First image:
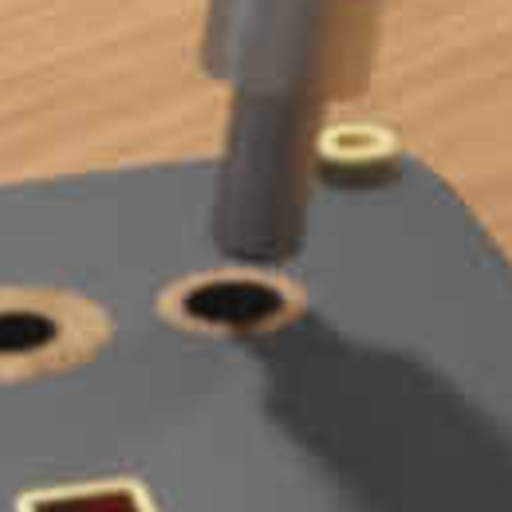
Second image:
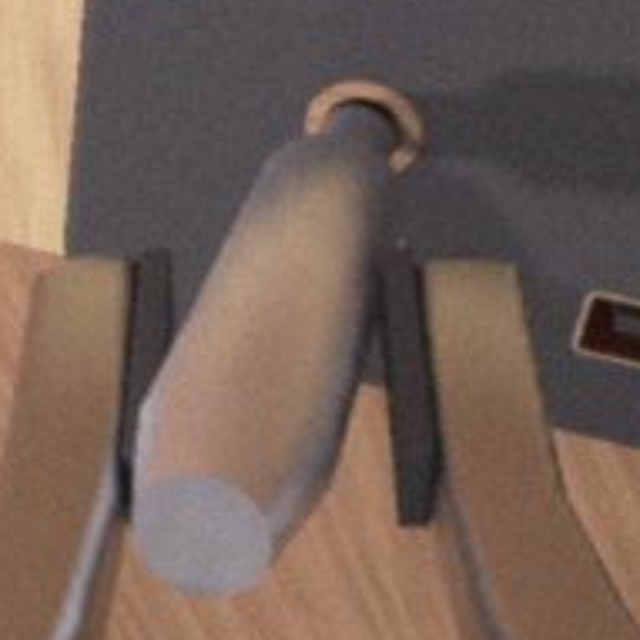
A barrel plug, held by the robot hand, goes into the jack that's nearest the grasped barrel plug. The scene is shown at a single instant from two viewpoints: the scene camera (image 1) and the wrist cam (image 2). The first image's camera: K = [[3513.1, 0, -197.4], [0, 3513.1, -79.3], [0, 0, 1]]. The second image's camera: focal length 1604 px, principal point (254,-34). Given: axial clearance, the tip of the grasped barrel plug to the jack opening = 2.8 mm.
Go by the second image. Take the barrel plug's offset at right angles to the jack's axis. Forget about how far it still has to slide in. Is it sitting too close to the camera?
Yes
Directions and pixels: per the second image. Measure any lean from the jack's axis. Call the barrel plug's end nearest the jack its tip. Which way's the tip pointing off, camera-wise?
Away from the camera.
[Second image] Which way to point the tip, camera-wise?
Toward the camera.
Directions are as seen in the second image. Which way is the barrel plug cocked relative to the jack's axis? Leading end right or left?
Right
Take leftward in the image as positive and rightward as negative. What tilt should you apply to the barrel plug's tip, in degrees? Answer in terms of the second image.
3°
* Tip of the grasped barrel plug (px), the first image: (253,254)
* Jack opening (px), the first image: (232,302)
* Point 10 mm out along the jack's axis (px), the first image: (224,144)
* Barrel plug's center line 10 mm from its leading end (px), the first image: (280,90)
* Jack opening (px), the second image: (363,130)
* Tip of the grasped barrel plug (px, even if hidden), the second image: (357,136)
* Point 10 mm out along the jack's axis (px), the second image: (342,216)
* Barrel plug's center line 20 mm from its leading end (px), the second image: (305,268)
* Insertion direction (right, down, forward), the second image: [0.20, -0.50, 0.84]
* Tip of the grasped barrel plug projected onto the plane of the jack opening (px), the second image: (362,114)
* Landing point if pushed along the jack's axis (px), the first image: (255,297)
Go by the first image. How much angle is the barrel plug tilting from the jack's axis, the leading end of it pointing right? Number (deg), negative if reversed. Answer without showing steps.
-12
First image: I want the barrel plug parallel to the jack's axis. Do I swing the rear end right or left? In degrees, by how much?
12° left
